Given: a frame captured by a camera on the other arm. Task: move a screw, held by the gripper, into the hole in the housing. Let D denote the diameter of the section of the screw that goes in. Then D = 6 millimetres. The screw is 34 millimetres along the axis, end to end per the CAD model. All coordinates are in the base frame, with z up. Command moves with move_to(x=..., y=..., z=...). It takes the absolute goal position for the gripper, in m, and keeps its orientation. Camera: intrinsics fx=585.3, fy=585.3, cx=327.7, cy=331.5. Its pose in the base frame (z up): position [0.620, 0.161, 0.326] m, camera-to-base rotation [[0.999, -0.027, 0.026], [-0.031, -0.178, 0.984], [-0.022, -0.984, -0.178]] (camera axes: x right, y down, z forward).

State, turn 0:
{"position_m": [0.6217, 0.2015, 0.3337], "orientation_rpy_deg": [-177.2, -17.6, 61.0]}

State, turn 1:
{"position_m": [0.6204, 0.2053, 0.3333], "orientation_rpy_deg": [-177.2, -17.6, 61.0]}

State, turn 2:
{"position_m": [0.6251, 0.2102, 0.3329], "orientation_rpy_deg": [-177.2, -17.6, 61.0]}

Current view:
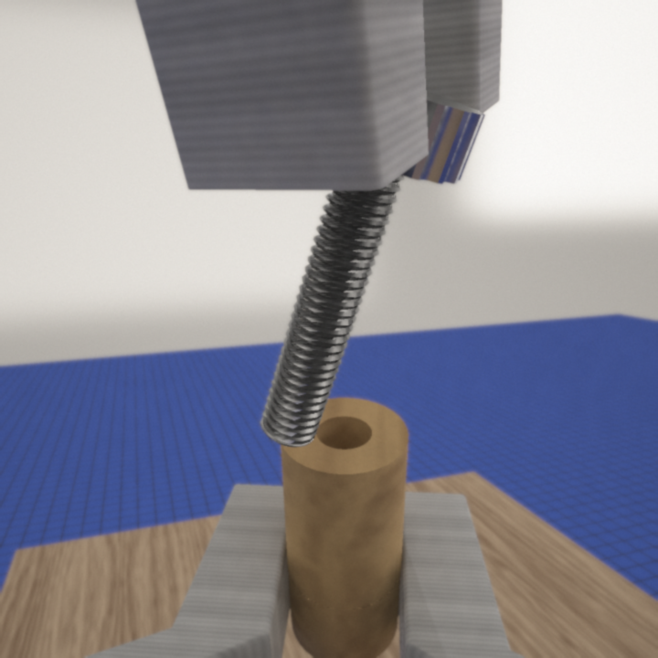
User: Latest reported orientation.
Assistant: [-177.2, -17.6, 61.0]
